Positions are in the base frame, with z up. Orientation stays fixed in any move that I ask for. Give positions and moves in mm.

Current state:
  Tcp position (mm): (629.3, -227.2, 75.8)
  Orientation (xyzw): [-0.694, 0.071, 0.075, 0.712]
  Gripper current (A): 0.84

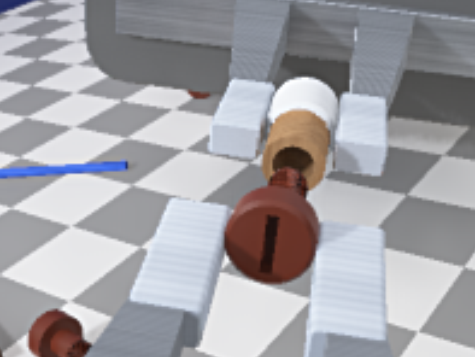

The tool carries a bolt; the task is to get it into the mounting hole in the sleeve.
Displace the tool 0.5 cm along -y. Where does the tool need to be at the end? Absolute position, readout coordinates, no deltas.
(629.3, -232.2, 75.8)
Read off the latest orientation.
[-0.694, 0.071, 0.075, 0.712]
